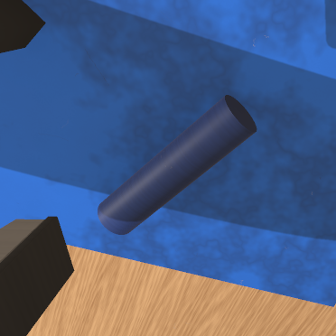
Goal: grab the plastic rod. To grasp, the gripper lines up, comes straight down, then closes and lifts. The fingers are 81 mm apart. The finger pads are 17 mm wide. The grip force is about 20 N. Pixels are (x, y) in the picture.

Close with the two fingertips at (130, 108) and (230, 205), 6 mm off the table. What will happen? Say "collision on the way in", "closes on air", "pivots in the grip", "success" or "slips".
success
